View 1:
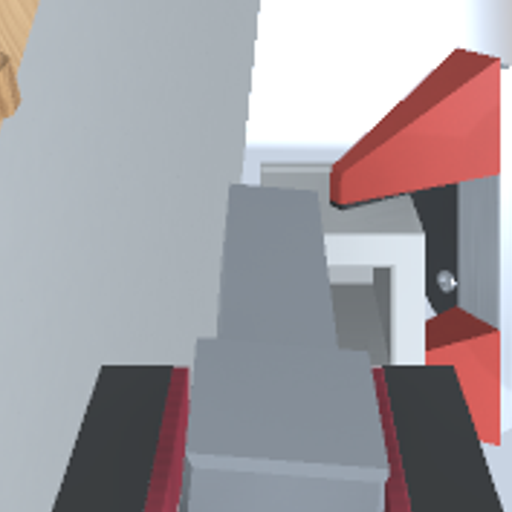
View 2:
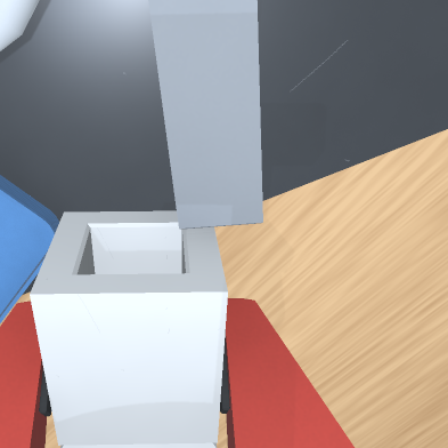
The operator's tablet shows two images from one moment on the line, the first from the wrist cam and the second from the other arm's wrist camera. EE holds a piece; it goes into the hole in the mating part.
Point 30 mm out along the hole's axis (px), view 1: [352, 403]
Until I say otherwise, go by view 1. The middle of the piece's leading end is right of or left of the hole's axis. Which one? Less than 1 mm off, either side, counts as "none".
Left
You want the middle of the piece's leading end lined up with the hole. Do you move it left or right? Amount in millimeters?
Right, 13.2 mm
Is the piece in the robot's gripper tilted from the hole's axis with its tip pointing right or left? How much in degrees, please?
Left, 1°
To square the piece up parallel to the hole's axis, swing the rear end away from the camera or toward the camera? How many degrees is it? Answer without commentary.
Toward, 7°
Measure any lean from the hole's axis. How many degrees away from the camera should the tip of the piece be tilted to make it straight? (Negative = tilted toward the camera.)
7°
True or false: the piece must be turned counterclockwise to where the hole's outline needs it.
True
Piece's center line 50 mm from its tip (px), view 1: [273, 401]
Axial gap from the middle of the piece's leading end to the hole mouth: 1.5 mm
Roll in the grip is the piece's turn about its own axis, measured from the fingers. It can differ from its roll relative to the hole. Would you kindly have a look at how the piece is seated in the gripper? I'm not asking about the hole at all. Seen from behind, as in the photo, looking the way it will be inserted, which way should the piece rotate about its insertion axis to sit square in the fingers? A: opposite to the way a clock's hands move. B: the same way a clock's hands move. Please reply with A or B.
A
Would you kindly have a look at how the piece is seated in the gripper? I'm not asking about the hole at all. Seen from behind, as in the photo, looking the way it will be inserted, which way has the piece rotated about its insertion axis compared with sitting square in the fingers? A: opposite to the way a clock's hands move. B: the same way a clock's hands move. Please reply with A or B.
B
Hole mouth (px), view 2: [133, 246]
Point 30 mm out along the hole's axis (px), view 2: [125, 86]
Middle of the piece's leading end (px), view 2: [220, 208]
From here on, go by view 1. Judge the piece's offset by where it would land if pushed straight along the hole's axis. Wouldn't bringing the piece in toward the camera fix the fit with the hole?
No
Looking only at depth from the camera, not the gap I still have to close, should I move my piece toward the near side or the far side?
Toward the far side.
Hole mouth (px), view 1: [341, 317]
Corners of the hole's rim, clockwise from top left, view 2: [90, 224], [182, 223], [186, 271], [76, 272]
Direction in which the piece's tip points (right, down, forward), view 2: [0.13, 0.83, 0.54]
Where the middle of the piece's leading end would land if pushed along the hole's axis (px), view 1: [269, 224]
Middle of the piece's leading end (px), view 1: [269, 227]
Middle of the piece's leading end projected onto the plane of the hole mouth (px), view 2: [220, 214]
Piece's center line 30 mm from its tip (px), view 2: [209, 64]
